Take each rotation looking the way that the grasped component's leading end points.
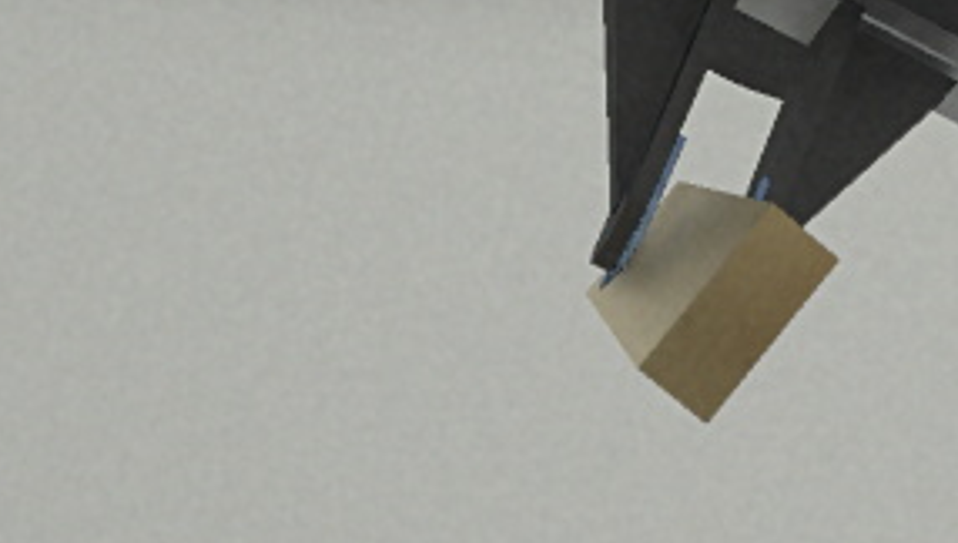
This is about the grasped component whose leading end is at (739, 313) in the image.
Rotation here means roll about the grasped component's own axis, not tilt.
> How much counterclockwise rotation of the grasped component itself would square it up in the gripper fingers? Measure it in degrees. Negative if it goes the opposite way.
-12.7
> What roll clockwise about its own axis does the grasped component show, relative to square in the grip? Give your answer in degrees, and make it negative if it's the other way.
-12.7
